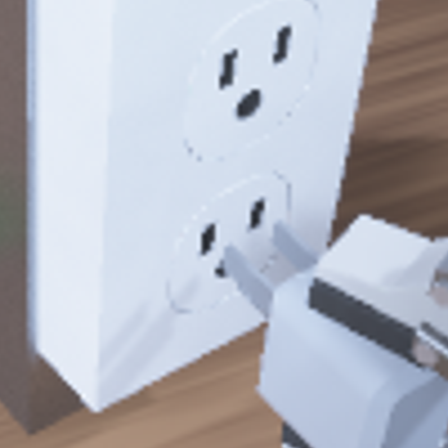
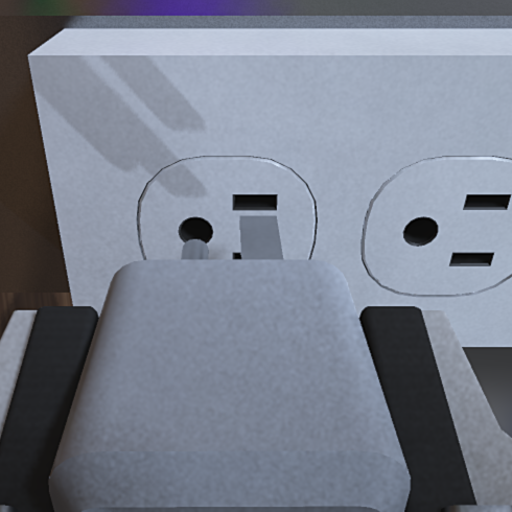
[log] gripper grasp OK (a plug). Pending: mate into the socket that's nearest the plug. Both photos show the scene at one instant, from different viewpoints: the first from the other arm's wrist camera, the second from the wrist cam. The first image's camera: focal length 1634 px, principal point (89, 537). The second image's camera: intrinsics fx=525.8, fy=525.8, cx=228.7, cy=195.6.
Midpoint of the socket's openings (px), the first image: (230, 245)
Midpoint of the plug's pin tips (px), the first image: (247, 260)
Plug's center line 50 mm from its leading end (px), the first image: (411, 417)
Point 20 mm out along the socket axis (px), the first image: (292, 304)
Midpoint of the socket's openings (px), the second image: (226, 231)
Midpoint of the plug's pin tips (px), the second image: (228, 248)
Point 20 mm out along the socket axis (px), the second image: (226, 301)
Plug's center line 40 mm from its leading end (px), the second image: (229, 450)
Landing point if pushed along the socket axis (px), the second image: (228, 231)
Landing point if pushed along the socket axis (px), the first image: (230, 244)

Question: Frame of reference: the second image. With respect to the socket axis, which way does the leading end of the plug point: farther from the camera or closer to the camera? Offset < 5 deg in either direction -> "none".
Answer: none
